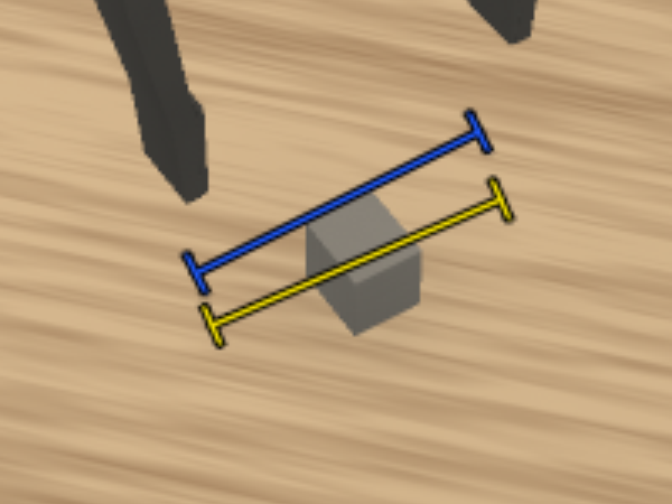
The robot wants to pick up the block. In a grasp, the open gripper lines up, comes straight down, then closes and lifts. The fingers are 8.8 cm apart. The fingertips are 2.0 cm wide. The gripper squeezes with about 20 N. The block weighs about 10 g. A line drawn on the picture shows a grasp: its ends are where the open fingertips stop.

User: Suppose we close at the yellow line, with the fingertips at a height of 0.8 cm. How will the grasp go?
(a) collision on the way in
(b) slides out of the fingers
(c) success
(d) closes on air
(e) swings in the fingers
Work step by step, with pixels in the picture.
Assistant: Open fingertips: [212, 325] and [500, 199]
Way in: clear.
The fingers overlap it by 1.4 cm from their tips.
Width at the pads: 2.0 cm
Once gripped, the pads press on it head-on.
Weight: about 10 g
Center of mass: [363, 263], 0.5 cm horizontally from the middle of where it's gripped
The pads can hold that.
Answer: c
